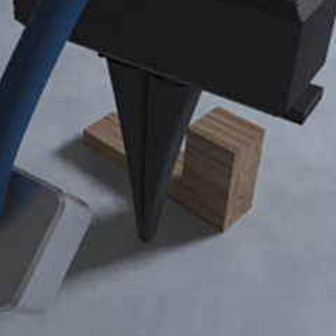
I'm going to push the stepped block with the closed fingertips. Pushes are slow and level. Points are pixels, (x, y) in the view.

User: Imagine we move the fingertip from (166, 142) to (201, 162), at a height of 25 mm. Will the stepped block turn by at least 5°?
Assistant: No
